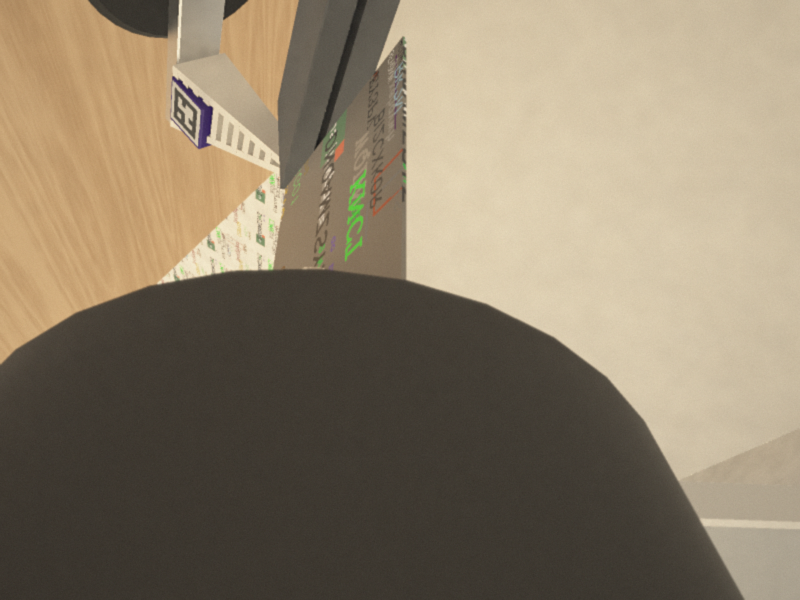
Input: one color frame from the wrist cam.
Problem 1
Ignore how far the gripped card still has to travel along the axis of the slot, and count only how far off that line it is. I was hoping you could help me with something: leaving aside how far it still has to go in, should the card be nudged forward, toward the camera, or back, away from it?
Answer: forward

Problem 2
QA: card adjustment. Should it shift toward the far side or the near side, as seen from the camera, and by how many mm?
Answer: Near side, 6.0 mm

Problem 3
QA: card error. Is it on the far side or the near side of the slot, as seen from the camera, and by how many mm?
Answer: Far side, 6.0 mm

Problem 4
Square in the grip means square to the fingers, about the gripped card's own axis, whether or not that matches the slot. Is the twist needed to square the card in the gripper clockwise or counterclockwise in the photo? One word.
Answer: counterclockwise

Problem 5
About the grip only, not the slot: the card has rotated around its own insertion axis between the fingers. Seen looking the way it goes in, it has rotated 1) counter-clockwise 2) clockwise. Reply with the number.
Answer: 2

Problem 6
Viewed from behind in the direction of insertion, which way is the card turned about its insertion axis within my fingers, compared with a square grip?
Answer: Clockwise

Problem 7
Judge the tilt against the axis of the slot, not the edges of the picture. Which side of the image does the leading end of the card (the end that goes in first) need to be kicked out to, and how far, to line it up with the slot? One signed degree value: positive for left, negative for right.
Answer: 8°

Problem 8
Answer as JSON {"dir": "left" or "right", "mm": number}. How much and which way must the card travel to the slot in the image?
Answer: {"dir": "right", "mm": 2.0}

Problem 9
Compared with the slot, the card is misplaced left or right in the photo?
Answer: Left

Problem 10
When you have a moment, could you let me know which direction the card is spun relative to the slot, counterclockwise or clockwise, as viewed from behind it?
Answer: Clockwise
